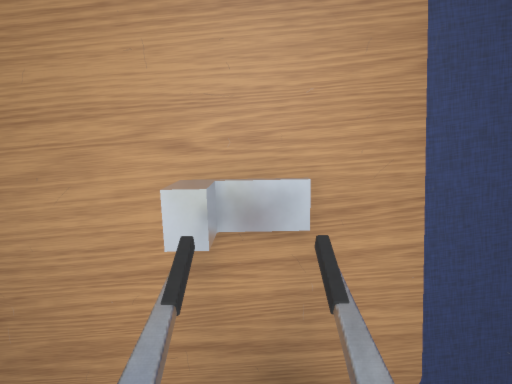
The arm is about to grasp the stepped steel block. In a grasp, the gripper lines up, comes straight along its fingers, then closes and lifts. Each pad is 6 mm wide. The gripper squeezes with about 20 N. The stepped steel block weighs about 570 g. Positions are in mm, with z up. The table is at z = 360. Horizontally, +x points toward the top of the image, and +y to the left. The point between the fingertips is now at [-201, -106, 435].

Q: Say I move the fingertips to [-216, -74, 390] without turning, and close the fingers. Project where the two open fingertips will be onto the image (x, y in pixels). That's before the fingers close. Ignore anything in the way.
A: [159, 240] and [251, 239]

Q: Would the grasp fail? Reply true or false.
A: false

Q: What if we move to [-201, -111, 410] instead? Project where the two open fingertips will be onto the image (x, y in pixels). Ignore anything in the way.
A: [211, 227] and [314, 226]

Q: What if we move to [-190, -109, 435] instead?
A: [199, 221] and [321, 220]

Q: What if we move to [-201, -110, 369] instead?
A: [218, 211] and [301, 210]

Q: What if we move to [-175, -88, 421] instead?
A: [164, 187] and [278, 186]

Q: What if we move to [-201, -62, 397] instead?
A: [137, 221] and [233, 220]

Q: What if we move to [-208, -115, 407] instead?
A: [217, 237] and [318, 237]

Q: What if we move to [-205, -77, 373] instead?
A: [171, 217] and [255, 217]

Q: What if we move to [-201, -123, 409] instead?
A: [230, 226] and [332, 226]
